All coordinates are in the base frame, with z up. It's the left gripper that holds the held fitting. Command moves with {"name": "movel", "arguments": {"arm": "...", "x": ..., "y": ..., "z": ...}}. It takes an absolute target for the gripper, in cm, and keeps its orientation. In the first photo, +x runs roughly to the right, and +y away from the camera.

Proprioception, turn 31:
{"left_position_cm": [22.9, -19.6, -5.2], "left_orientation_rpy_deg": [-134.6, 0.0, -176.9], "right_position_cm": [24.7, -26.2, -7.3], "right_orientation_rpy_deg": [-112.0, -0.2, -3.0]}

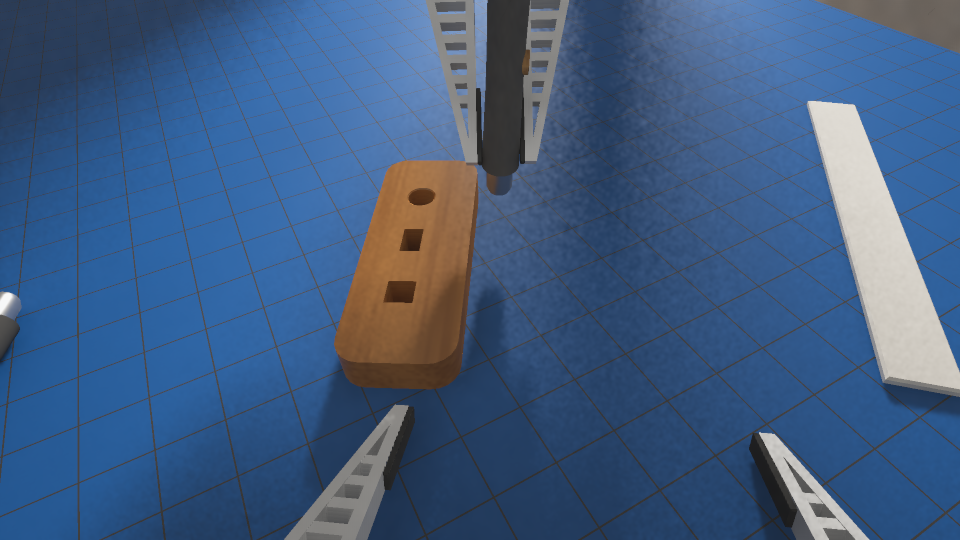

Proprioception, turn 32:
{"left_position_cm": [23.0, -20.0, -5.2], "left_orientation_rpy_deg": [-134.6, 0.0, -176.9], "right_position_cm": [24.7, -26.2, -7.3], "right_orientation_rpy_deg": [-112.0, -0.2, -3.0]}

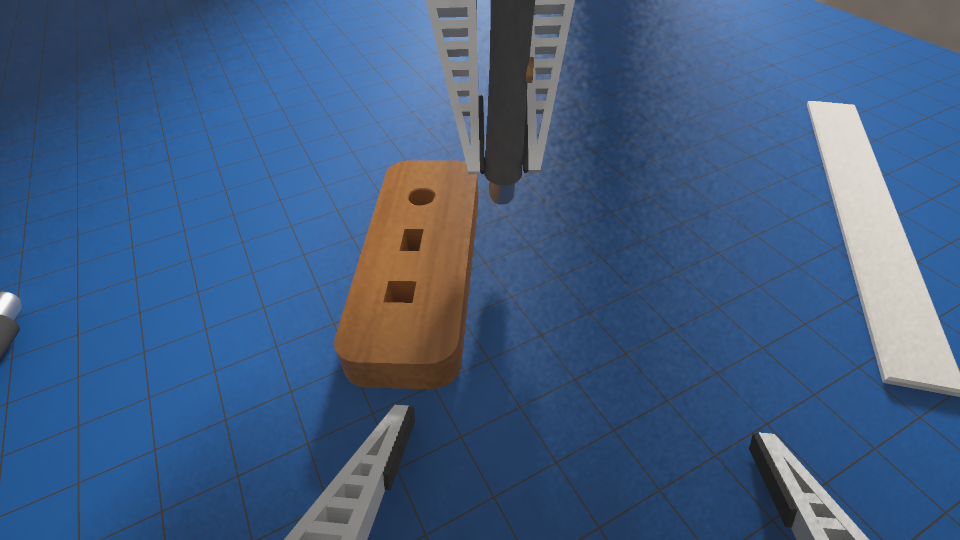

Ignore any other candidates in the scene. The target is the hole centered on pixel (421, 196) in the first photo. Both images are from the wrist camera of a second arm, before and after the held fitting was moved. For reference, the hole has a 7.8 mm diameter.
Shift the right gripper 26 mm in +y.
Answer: {"name": "movel", "arguments": {"arm": "right", "x": 24.7, "y": -23.6, "z": -7.3}}
